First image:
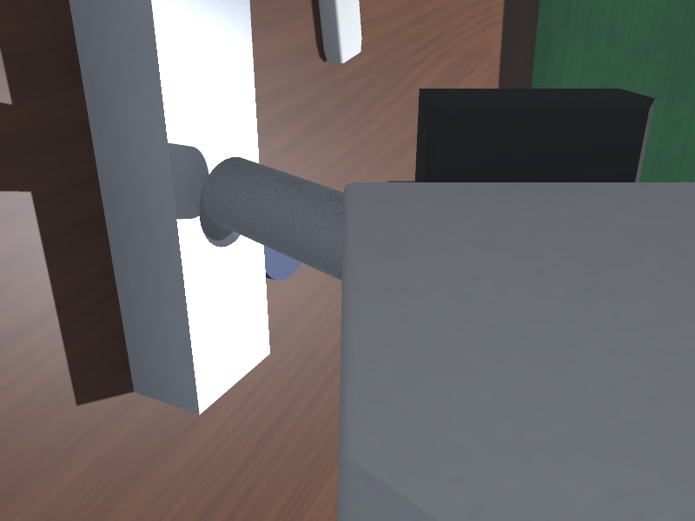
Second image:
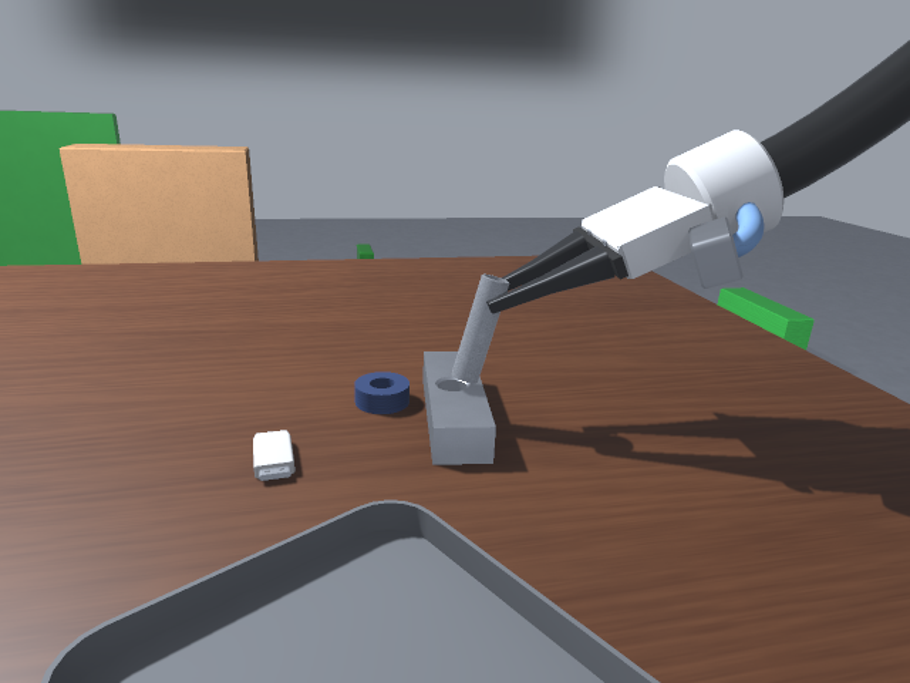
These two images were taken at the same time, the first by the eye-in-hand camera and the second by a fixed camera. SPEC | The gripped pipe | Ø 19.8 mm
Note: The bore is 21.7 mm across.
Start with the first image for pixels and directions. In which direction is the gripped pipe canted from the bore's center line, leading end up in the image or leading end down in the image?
up
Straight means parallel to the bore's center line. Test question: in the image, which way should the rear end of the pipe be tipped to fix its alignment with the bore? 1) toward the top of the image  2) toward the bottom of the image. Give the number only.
1
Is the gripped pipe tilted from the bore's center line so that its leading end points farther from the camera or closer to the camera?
farther
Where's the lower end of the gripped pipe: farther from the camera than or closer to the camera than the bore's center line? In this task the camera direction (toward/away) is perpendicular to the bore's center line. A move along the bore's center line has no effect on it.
closer
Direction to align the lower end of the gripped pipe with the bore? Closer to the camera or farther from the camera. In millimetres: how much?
9.8 mm farther
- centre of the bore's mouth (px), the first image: (226, 205)
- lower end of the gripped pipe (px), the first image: (232, 191)
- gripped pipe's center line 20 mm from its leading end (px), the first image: (281, 211)
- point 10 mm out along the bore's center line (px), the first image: (254, 210)
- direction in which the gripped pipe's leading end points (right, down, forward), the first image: [-0.75, -0.32, 0.57]
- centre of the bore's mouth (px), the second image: (452, 383)
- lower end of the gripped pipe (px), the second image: (464, 377)
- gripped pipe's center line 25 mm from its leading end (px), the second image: (474, 345)
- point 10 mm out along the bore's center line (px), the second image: (453, 371)
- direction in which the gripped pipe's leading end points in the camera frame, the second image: [-0.28, 0.92, 0.27]
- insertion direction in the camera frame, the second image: [-0.04, 0.92, 0.38]
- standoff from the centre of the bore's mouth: 8.3 mm
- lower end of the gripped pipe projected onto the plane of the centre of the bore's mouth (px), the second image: (464, 388)
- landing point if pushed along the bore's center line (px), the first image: (208, 188)
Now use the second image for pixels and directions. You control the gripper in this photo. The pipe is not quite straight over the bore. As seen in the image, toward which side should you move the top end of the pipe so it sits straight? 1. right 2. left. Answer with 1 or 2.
2
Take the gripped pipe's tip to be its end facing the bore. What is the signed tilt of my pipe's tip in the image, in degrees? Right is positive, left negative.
-14°
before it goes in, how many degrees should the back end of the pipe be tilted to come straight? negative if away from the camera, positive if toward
+6°
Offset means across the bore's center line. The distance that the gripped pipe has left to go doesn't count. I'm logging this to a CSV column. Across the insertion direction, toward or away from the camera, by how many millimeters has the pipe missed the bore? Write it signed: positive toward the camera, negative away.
6.4
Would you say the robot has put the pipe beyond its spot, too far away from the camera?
No
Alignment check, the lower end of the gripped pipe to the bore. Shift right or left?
left
